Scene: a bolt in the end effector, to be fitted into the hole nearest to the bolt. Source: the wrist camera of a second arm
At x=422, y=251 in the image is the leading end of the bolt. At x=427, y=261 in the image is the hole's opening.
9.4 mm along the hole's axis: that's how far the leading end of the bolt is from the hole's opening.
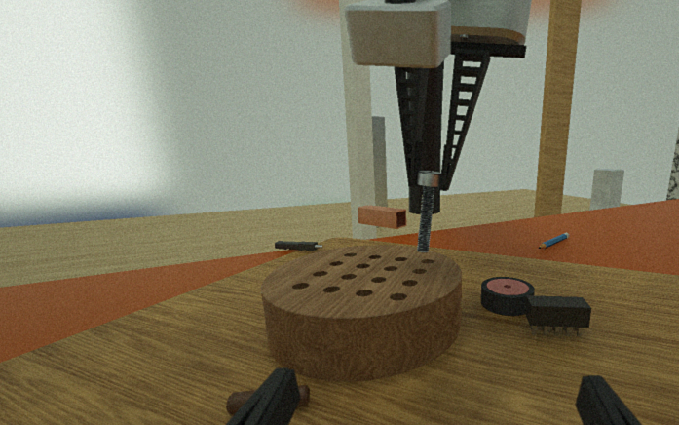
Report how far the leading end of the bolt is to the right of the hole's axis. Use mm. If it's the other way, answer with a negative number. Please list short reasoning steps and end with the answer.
Tip at x=422, y=251, hole at x=427, y=261
Gap along the axis ≈ 9.4 mm
Pushed straight in, it lands at x=422, y=262
Its miss has a component of 4.8 px to the left
Scale that way ≈ 1.22 px/mm
Offset = 4.8 / 1.22 = 3.9 mm
Final answer: -3.9

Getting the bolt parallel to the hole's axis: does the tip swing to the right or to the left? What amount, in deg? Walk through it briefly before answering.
Tip at x=422, y=251
50 mm back along its center line: x=428, y=189
If it were straight, that would be at x=422, y=189
The difference has a component of 6.3 px to the right
At about 1.3 px/mm, that's 6.3 / 1.3 = 4.8 mm
Its rear end leans asin(4.8 / 50) = 6° that way, so its tip points to the left
Final answer: 6° right
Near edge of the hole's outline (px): x=427, y=263
